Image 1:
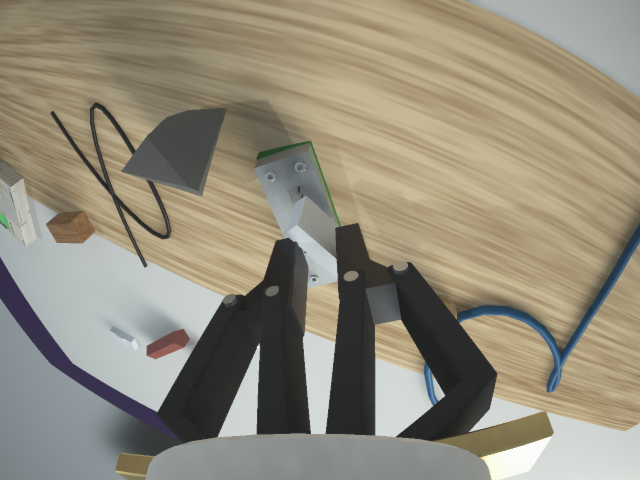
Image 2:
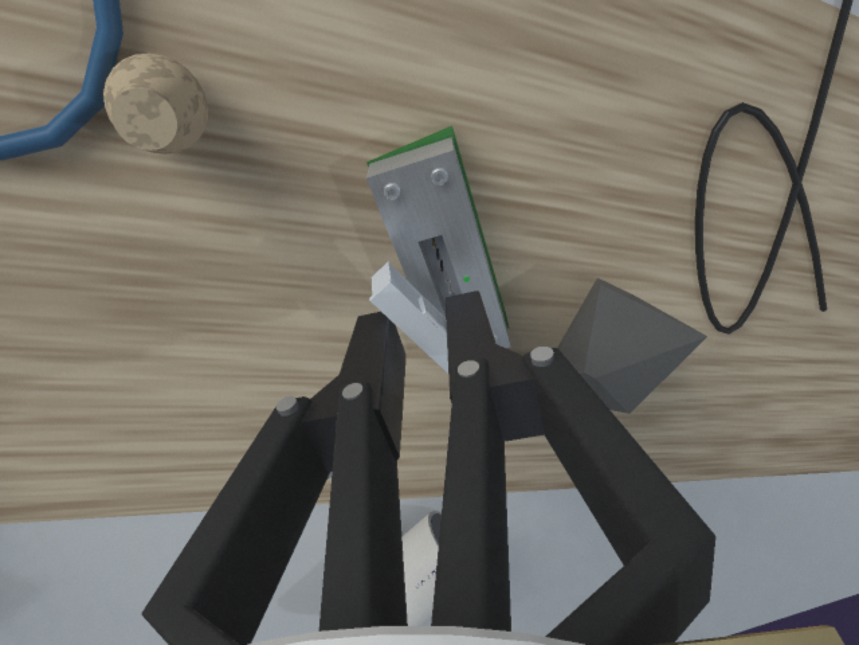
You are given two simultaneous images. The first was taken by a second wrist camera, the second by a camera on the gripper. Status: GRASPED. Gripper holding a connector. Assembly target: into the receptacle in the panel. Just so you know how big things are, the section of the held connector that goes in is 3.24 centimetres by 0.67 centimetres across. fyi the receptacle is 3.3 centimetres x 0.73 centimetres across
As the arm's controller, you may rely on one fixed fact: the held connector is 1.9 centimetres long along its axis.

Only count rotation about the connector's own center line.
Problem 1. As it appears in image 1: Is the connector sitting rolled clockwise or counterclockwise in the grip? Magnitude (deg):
Counterclockwise, 28°
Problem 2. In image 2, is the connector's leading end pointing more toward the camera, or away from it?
Away
